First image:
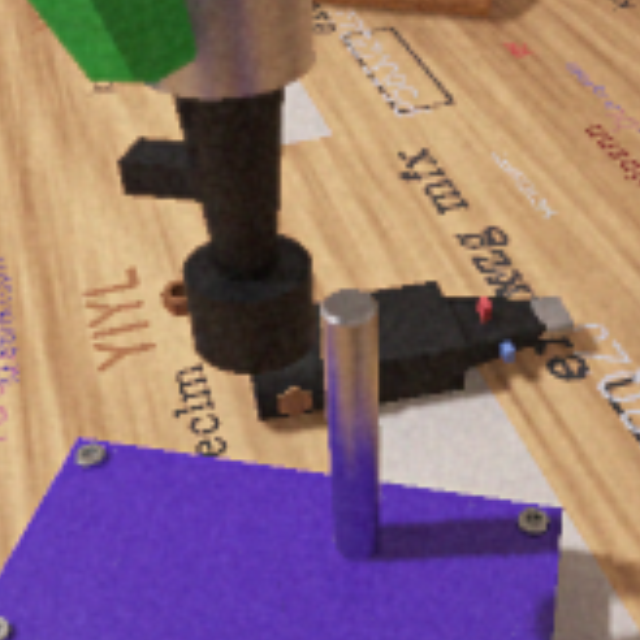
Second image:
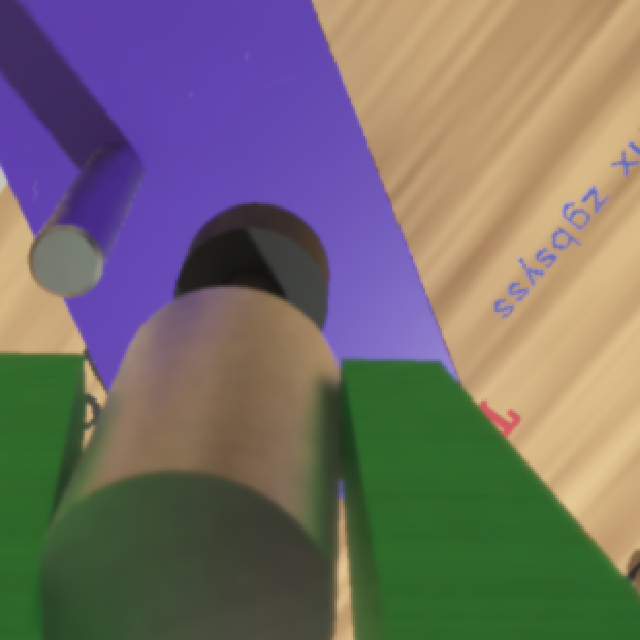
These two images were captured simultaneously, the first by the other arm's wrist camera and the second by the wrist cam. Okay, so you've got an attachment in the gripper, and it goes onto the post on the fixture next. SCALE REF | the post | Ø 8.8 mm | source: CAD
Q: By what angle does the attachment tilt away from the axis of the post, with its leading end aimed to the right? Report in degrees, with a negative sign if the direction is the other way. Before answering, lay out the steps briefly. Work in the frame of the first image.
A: Leading end at (255, 337)
30 mm back along its center line: (232, 124)
If it were straight, that would be at (230, 131)
The difference has a component of 1.8 px to the right
At about 9.05 px/mm, that's 1.8 / 9.05 = 0.2 mm
Its rear end leans asin(0.2 / 30) = 0° that way
Final answer: 0
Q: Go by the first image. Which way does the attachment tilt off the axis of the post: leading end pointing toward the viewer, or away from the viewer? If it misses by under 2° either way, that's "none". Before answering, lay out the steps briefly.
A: If it were straight, the attachment would be seen about 50° from end-on
It's seen about 53° from end-on
Its rear end leans 53 - 50 = 3° away from the viewer, so its leading end points toward the viewer
Final answer: Toward
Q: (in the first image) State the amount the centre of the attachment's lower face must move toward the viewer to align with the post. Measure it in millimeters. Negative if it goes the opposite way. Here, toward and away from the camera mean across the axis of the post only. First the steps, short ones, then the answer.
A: The first image: leading end at (255, 337), post at (348, 303)
The second image: leading end at (257, 273), post at (64, 262)
Let g be the gap along the axis, d the offset away from the first image's camera, and s the offset to the right in the first image
s ≈ -13.4 mm
In the first image it looks -3.9 mm out along the axis: 0.78 g + 0.63 d + 0.04 s = -3.9
In the second image it looks -9.4 mm out along the axis: 0.28 g + 0.9 d - 0.33 s = -9.4
Solving: g = 10.8 mm, d = -18.7 mm
Final answer: -18.7
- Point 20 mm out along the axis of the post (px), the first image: (344, 191)
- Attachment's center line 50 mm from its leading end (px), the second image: (217, 450)
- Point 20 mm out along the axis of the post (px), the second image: (38, 309)
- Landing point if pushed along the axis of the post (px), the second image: (258, 251)
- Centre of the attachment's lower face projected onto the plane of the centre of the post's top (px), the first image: (262, 395)
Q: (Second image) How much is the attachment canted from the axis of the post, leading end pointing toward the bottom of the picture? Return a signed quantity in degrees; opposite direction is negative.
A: -2
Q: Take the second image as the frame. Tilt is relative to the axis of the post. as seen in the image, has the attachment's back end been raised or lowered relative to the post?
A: it's been lowered.
